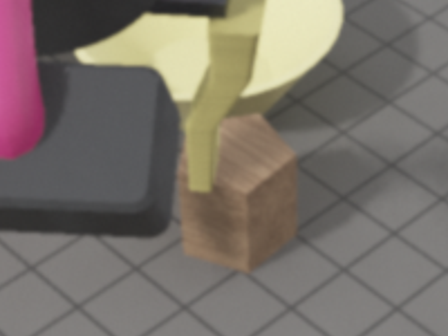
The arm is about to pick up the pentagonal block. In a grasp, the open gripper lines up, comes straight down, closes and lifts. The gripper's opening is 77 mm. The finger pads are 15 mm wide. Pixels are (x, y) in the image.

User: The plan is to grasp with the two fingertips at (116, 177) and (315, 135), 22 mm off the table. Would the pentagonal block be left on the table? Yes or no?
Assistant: No
